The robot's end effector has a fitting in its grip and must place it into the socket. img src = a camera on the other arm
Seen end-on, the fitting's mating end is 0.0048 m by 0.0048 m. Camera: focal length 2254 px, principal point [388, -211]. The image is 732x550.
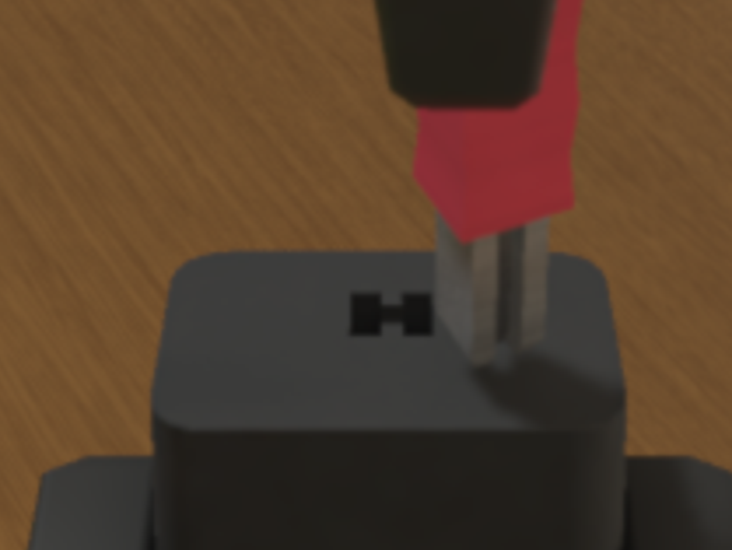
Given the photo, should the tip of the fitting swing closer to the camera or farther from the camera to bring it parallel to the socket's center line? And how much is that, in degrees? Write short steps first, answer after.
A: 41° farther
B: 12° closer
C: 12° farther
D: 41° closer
Tip at [489, 337]
10 mm back along its center line: [492, 205]
If it were straight, that would be at [491, 185]
The difference has a component of 16.8 px closer to the camera
At about 8.34 px/mm, that's 16.8 / 8.34 = 2.0 mm
Its back end leans asin(2.0 / 10) = 12° that way, so its tip points farther from the camera
Answer: B

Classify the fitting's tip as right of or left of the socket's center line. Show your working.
Tip at [489, 337], socket at [391, 314]
Gap along the axis ≈ 2.2 mm
Pushed straight in, it lands at [488, 369]
Its miss has a component of 97.5 px right
Scale that way ≈ 16.46 px/mm
Offset = 97.5 / 16.46 = 5.9 mm
Answer: right

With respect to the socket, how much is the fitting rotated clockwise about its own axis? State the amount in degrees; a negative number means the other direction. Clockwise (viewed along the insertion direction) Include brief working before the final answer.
Across its tip, its midline runs from [461, 346] to [517, 327]
Matched to the socket, that would run from [457, 337] to [520, 337]
So it's rolled about 25° counterclockwise
Answer: -25

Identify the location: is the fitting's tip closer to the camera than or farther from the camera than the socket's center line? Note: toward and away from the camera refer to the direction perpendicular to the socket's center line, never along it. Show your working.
Tip at [489, 337], socket at [391, 314]
Gap along the axis ≈ 2.2 mm
Pushed straight in, it lands at [488, 369]
Its miss has a component of 53.6 px closer to the camera
Scale that way ≈ 8.89 px/mm
Offset = 53.6 / 8.89 = 6.0 mm
Answer: closer

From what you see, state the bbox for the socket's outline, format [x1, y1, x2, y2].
[349, 292, 434, 337]

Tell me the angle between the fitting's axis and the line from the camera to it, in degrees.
47°

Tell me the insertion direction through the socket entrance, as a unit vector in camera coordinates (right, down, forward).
[0.00, 0.95, 0.31]

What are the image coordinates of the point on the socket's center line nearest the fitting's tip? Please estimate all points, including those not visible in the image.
[391, 283]
